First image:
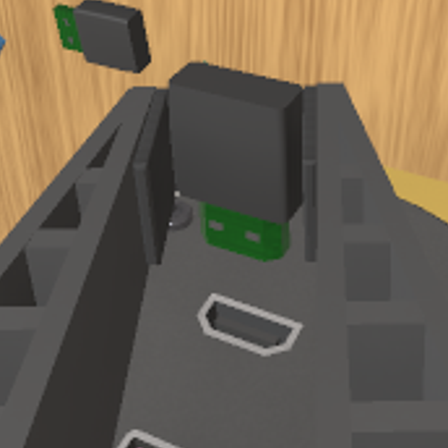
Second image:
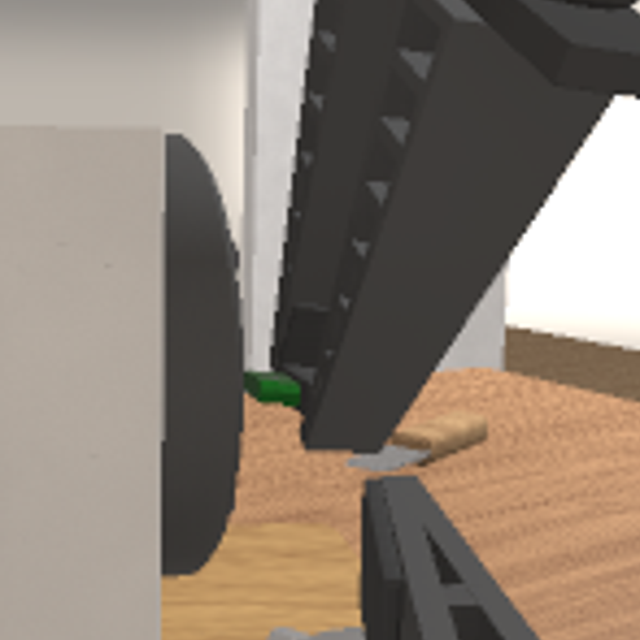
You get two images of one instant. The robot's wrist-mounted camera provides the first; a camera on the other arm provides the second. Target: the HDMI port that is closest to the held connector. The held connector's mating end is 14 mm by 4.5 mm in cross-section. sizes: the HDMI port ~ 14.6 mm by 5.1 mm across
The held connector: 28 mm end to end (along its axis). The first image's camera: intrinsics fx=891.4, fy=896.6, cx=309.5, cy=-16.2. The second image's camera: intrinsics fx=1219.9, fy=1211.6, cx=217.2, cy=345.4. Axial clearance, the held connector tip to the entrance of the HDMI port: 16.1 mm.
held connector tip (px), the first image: (242, 244)
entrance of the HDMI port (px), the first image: (245, 326)
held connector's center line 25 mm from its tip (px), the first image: (235, 102)
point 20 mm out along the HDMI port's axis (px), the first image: (231, 236)
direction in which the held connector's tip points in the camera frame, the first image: [0.01, 0.92, 0.40]
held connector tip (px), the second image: (250, 384)
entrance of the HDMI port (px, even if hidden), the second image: (175, 377)
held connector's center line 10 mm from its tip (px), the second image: (294, 389)
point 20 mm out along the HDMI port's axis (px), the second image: (267, 374)
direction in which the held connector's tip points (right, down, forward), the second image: [-0.95, -0.11, -0.29]
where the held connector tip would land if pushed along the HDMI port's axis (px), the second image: (175, 388)
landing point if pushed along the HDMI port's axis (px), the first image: (253, 315)

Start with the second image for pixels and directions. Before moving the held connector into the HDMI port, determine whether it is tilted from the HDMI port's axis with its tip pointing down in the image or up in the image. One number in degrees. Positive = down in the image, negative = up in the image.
-8

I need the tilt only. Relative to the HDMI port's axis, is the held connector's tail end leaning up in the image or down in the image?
down

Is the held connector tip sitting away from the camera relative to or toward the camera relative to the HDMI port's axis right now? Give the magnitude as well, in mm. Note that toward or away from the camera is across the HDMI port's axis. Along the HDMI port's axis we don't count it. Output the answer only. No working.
away, 0.3 mm

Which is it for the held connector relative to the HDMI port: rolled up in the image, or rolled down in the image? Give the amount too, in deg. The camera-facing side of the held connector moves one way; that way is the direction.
down, 1°
